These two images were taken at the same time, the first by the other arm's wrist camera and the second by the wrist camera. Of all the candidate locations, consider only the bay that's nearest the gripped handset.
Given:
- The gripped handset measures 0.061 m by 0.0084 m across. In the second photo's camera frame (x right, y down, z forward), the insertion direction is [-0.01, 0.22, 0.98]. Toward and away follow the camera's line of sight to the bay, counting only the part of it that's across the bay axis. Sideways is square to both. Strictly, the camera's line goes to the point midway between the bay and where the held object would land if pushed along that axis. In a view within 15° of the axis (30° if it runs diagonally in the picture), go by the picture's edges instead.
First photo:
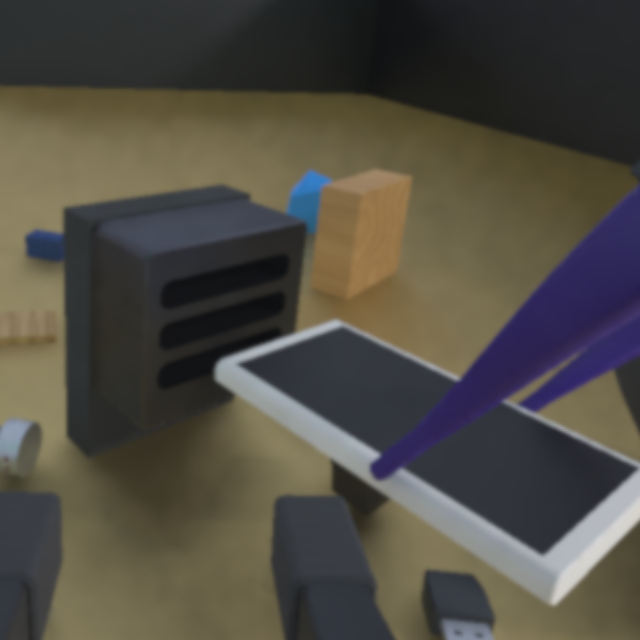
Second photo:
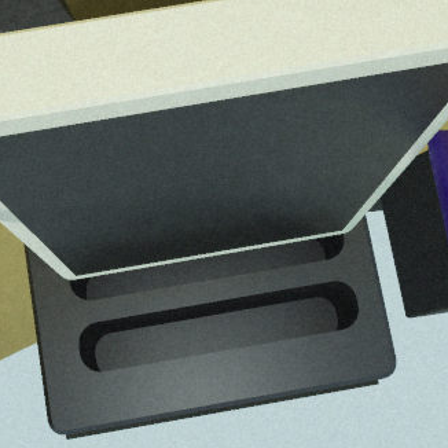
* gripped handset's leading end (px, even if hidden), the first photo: (281, 348)
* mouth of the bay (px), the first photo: (226, 319)
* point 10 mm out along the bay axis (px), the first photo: (244, 328)
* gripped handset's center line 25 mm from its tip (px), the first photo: (335, 379)
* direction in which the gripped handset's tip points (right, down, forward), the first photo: [-0.61, -0.29, 0.73]
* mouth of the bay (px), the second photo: (207, 255)
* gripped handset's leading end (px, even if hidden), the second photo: (206, 236)
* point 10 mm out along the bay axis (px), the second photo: (207, 249)
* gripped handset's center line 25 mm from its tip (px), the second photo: (206, 213)
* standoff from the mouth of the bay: 29.1 mm
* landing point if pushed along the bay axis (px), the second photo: (205, 257)
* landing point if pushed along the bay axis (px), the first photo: (227, 318)

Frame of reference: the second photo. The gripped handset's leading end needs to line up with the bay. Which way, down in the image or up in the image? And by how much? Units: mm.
0.4 mm up

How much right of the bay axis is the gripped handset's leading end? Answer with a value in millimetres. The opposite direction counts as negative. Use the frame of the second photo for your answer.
-0.3

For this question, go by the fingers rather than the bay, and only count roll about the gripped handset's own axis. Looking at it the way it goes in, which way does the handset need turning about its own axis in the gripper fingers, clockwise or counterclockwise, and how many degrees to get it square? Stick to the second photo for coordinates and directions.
10° clockwise

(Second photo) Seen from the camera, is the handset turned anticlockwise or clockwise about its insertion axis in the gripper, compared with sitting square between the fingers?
Anticlockwise

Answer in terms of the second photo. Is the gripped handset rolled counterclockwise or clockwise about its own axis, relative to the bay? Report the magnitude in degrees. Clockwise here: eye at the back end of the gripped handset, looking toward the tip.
0 degrees
